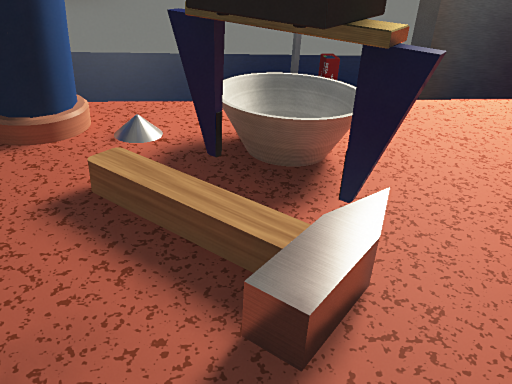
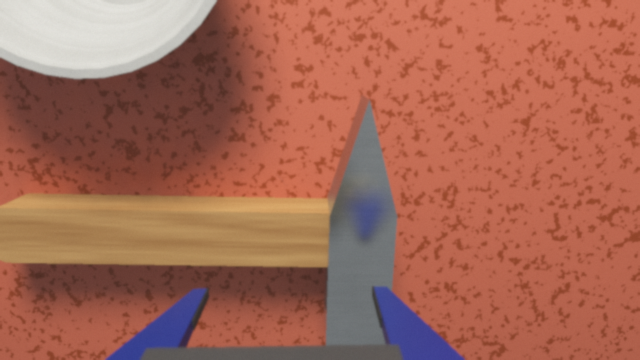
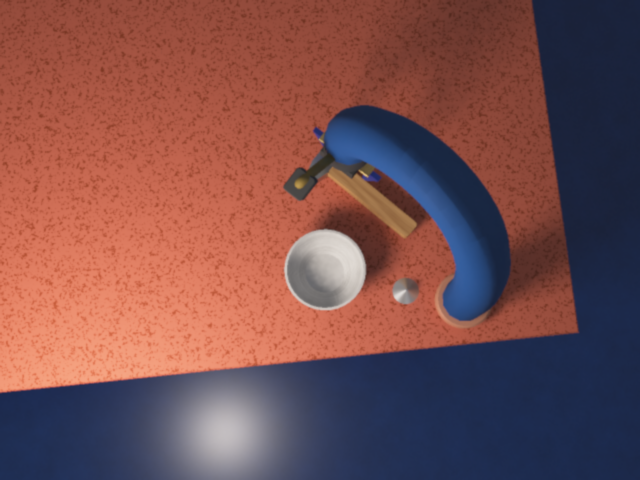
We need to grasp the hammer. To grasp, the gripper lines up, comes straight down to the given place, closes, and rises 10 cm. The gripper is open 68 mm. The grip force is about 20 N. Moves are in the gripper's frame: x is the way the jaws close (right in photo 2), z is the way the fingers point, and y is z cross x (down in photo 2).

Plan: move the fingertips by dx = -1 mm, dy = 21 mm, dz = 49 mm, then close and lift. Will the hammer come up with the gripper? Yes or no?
No

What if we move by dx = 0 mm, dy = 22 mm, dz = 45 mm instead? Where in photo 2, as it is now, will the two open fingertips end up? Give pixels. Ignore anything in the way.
[231, 285] and [359, 284]

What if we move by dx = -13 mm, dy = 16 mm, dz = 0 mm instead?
[180, 326] and [340, 324]
